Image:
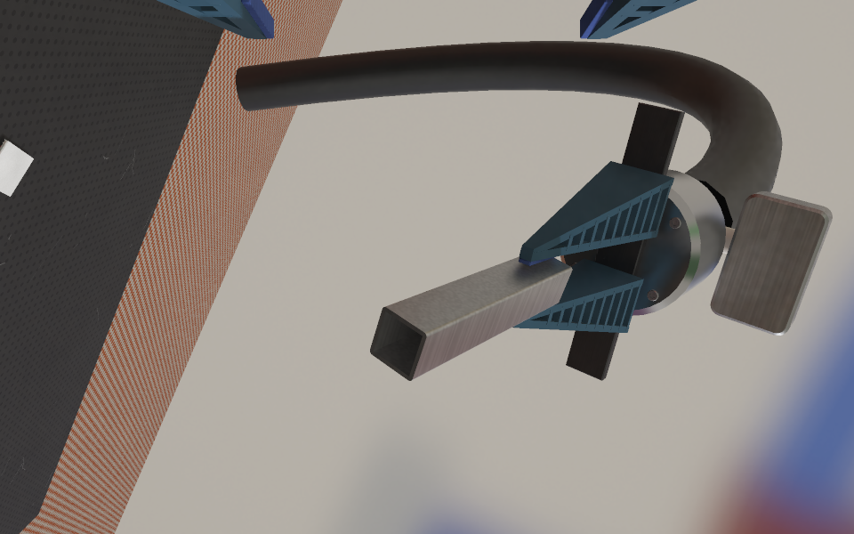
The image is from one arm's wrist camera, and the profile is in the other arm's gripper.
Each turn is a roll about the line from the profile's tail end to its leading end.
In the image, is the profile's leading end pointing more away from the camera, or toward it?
Toward
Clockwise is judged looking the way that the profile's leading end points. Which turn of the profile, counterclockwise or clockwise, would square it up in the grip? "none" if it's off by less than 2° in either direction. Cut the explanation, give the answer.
Clockwise
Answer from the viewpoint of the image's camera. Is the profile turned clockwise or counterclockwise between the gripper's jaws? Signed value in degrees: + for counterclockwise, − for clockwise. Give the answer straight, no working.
-9
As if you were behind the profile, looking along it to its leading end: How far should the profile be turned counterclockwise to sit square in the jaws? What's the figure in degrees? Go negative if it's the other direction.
-9
